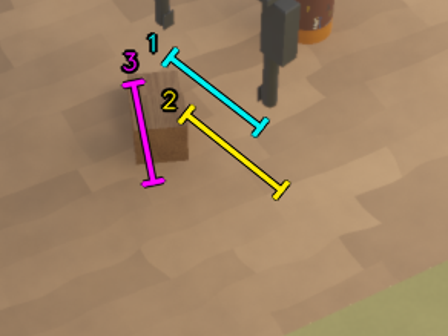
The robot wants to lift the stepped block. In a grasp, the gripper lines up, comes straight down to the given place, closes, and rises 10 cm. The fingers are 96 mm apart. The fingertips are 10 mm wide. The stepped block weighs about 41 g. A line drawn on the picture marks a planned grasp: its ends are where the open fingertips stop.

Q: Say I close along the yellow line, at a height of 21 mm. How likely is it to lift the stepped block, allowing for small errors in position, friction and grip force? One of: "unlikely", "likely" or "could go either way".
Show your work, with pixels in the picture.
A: Open fingertips: (186, 114) and (281, 190)
Way in: a finger hits the stepped block at (183, 93).
Answer: unlikely
